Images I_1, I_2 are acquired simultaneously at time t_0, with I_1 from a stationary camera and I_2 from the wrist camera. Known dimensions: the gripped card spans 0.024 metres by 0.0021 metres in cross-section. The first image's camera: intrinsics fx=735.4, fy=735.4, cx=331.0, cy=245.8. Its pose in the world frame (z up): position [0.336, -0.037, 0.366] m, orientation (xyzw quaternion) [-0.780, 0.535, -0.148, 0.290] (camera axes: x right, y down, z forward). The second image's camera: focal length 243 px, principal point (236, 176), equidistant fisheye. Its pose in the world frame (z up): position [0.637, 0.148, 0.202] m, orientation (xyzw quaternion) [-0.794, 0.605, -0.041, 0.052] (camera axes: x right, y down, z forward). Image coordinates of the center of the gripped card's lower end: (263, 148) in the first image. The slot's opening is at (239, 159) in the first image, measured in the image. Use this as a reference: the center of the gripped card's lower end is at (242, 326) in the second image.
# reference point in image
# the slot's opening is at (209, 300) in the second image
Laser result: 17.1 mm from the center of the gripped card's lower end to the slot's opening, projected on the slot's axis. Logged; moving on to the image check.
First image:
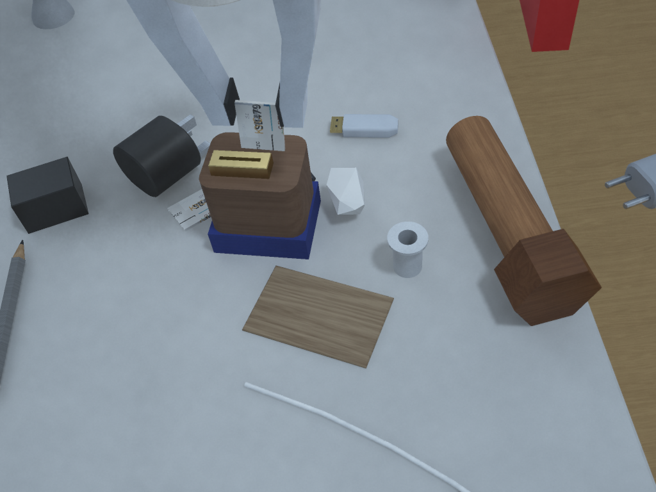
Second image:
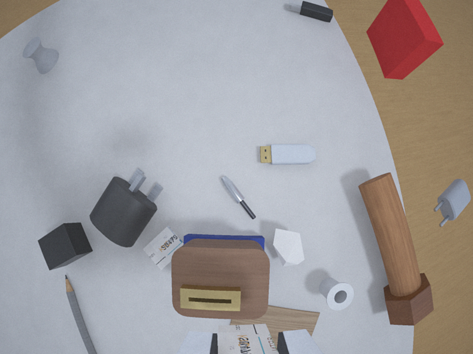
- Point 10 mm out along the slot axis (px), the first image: (236, 146)
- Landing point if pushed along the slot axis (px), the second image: (241, 313)
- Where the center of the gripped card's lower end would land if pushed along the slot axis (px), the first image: (267, 170)
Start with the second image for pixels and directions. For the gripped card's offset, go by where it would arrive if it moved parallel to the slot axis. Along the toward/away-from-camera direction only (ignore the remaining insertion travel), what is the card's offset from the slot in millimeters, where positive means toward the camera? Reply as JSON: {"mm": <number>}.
{"mm": -6.1}
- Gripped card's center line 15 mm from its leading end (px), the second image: (244, 340)
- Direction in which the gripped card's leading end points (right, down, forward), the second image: [-0.06, 0.16, 0.99]
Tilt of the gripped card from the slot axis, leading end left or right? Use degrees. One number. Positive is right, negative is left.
-3
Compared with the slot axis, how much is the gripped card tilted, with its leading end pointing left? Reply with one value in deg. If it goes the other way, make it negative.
3
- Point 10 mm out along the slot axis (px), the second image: (207, 307)
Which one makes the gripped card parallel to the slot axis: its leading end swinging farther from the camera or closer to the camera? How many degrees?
2° closer
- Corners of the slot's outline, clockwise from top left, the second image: (188, 297), (231, 299), (231, 303), (188, 301)
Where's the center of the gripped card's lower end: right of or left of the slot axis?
Right
